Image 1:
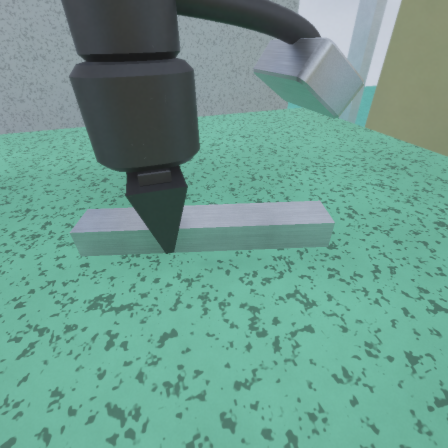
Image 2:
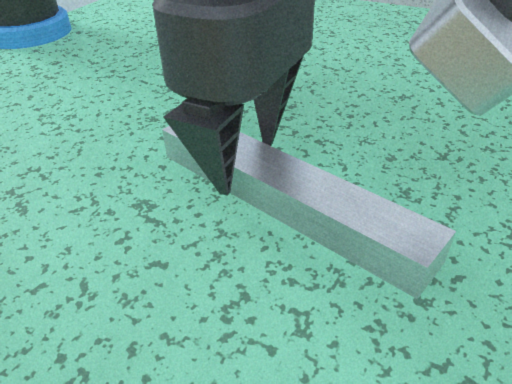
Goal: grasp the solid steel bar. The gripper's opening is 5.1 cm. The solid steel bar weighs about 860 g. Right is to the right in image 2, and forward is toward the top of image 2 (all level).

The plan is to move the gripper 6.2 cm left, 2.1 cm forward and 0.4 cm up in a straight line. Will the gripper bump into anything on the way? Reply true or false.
true
